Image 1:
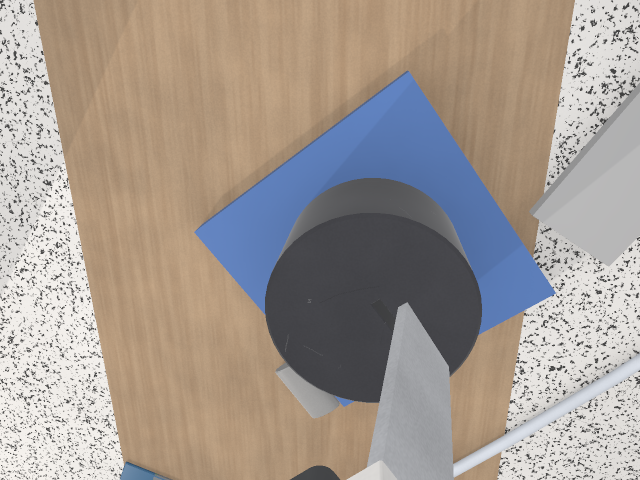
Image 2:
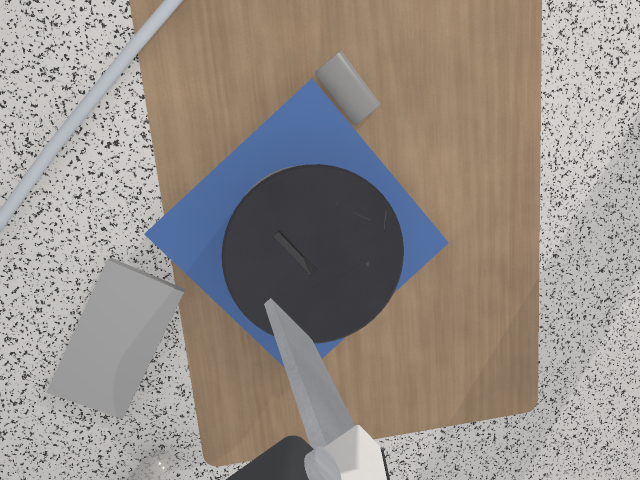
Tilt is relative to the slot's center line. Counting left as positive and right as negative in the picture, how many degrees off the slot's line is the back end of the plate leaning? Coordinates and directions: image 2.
-7°
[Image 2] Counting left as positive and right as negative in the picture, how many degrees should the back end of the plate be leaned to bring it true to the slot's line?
7°
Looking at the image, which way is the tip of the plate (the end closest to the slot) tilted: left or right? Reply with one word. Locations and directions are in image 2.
left
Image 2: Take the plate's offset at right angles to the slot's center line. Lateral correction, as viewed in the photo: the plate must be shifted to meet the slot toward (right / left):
Right
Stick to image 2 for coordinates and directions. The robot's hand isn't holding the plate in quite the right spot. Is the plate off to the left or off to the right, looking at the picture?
It's off to the left.
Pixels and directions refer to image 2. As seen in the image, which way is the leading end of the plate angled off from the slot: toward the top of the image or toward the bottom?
top
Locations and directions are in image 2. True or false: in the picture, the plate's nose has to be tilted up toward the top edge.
False
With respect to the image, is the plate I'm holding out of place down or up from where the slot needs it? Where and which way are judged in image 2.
down
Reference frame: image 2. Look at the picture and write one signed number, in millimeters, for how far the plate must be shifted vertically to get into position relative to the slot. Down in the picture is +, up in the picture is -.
-18.6 mm
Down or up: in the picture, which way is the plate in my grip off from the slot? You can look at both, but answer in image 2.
down
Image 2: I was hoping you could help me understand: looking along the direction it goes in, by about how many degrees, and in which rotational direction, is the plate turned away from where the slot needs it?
2° clockwise
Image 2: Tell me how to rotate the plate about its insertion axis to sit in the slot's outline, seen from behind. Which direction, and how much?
Counterclockwise, 2 degrees
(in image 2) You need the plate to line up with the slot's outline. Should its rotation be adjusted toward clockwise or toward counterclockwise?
It should be adjusted toward counterclockwise.
